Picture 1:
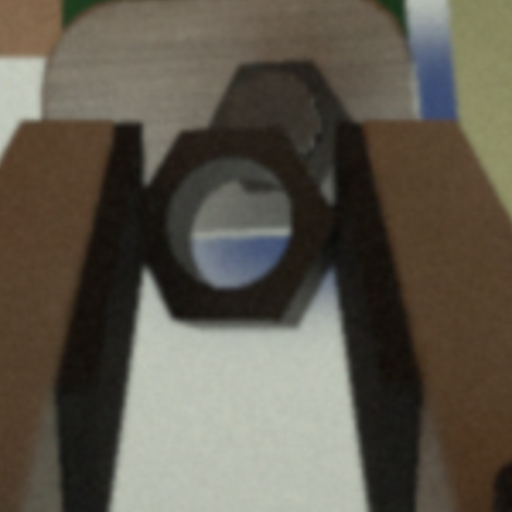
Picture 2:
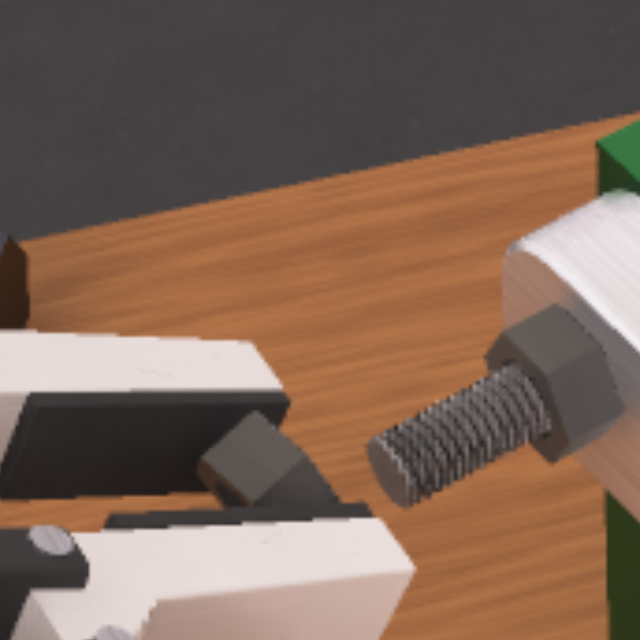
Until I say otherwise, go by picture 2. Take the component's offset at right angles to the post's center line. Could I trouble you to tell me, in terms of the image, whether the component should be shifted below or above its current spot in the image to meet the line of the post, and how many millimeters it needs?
Below, 5.6 mm
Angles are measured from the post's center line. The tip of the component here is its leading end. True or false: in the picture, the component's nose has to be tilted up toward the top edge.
False
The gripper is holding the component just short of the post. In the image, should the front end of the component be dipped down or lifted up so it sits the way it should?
down
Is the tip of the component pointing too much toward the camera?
Yes
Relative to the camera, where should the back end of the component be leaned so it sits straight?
Toward the camera
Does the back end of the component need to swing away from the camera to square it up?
No
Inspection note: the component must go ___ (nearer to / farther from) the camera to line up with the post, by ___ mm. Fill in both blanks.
Farther from, 10.1 mm
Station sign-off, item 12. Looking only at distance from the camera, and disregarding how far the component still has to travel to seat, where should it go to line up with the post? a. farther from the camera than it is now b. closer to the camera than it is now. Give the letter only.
a
